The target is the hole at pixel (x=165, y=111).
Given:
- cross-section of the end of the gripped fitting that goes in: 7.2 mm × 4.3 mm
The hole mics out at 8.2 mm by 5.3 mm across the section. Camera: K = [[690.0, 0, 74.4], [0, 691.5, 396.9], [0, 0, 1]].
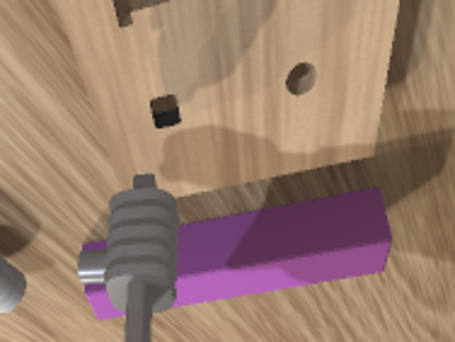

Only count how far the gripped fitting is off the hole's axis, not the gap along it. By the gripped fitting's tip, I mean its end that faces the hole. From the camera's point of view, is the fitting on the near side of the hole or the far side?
The far side.
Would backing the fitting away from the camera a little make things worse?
Yes
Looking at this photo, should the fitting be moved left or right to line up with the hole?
It should be moved right.
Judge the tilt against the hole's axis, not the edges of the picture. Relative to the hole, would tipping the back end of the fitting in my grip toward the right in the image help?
Yes
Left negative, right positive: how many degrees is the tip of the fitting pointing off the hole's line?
7°
